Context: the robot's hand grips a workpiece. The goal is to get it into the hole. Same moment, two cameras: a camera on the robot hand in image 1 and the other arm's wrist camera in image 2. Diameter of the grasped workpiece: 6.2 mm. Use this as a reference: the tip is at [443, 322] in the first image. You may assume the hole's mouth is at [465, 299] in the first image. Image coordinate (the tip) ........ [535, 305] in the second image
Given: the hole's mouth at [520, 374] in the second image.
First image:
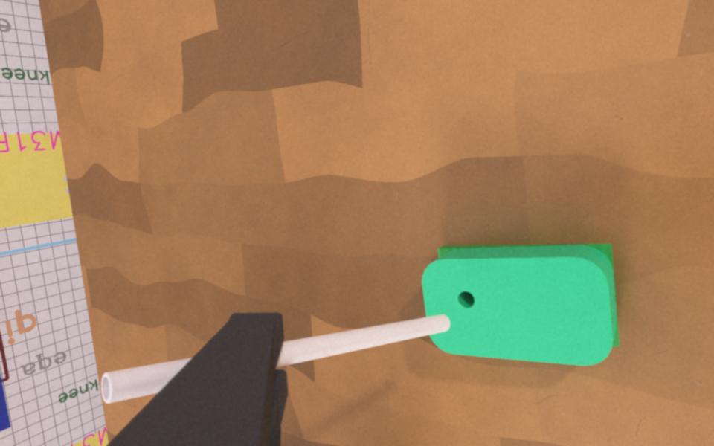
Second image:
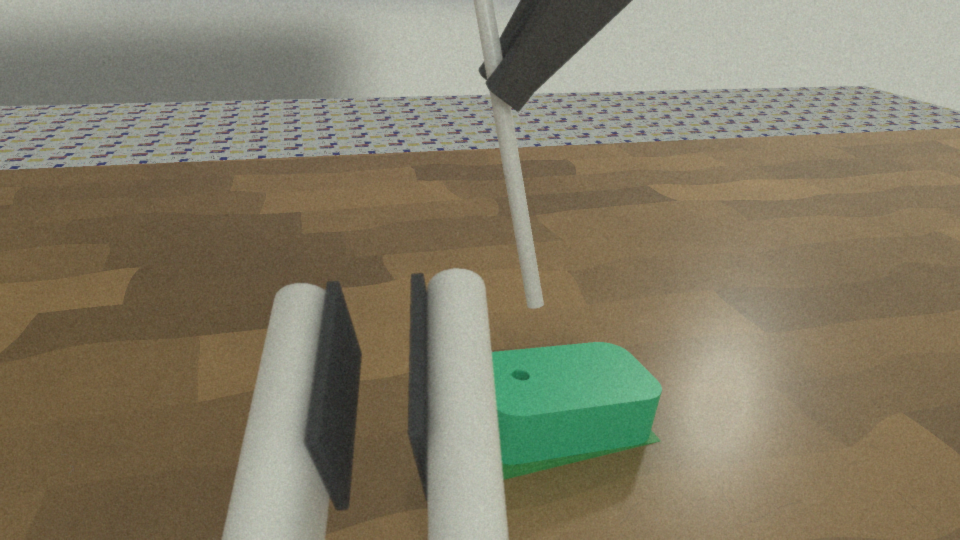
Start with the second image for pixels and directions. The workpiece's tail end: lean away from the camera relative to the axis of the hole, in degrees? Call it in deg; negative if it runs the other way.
4
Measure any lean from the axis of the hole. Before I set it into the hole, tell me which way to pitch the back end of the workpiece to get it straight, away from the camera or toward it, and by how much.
Toward the camera by 4°
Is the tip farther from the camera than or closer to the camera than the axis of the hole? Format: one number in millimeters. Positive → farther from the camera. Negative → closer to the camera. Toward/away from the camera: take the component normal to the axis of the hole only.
1.3
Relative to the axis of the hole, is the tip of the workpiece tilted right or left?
right
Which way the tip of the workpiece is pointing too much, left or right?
It points too much to the right.
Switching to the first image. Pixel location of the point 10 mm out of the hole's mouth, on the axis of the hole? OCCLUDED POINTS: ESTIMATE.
[457, 307]
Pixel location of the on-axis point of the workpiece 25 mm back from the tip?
[398, 331]
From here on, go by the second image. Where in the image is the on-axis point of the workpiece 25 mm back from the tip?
[524, 241]
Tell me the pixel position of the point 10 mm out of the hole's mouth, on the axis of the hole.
[524, 352]
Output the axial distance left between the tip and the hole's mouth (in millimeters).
30.0
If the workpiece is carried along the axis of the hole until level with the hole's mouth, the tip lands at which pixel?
[523, 373]
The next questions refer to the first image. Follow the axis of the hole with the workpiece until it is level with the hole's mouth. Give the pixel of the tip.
[469, 298]
